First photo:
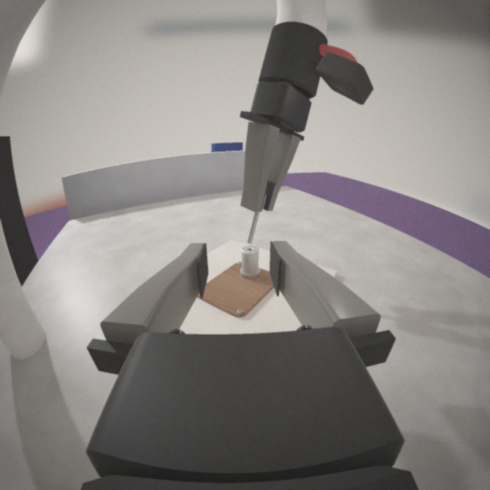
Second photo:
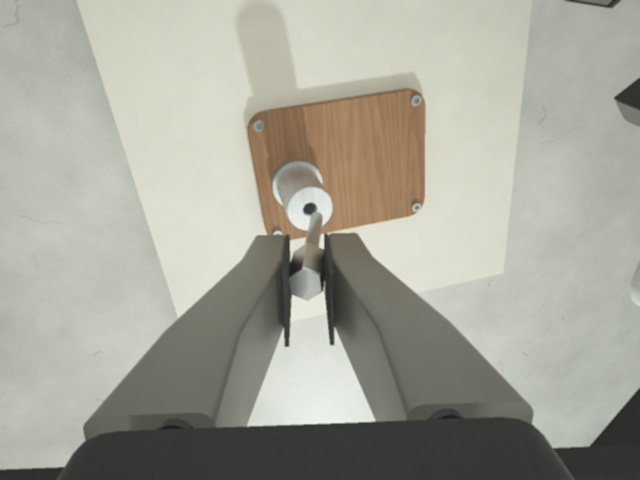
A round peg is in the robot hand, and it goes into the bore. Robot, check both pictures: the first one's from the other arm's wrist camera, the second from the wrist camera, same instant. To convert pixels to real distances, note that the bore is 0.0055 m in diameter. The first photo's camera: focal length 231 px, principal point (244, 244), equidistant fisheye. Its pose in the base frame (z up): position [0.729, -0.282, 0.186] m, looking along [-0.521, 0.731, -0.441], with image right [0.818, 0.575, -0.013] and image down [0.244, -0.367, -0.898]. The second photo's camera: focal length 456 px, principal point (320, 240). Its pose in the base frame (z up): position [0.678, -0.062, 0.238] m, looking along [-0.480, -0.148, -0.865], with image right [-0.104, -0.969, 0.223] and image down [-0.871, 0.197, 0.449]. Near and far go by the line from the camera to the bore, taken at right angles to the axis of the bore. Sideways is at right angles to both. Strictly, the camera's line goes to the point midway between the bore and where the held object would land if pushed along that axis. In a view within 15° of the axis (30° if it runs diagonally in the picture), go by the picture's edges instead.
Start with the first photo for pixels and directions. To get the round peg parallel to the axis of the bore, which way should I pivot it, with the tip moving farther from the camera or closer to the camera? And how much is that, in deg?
farther, 9 deg

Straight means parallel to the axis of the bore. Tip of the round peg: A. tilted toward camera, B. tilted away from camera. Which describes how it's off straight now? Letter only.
A

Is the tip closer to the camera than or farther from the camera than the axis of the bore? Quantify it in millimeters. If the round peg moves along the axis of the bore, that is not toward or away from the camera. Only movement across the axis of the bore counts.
closer, 0.6 mm

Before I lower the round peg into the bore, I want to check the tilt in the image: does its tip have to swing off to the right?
Yes

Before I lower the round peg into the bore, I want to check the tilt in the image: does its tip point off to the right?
No

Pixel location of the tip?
(249, 242)

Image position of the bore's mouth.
(250, 249)

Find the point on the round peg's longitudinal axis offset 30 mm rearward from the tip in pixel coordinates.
(255, 217)

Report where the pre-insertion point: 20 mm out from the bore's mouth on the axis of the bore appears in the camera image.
(250, 232)

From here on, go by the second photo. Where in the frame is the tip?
(316, 217)

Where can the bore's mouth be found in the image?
(310, 209)

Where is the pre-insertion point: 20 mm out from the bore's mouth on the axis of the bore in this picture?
(321, 230)

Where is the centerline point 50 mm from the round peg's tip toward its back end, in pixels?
(307, 273)

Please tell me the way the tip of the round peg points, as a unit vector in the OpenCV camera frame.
[0.05, -0.38, 0.92]

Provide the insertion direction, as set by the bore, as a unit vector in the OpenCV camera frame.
[-0.22, -0.45, 0.86]

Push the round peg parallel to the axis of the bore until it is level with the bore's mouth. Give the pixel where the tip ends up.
(312, 209)

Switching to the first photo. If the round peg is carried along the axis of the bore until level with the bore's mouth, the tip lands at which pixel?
(249, 249)

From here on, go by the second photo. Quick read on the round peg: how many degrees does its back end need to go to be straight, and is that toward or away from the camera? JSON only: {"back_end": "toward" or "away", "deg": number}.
{"back_end": "away", "deg": 11}
